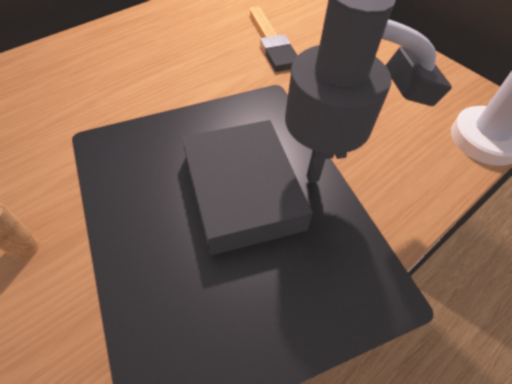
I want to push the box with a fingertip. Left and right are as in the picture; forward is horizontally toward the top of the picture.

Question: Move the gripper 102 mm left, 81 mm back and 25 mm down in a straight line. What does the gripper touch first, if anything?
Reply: The box
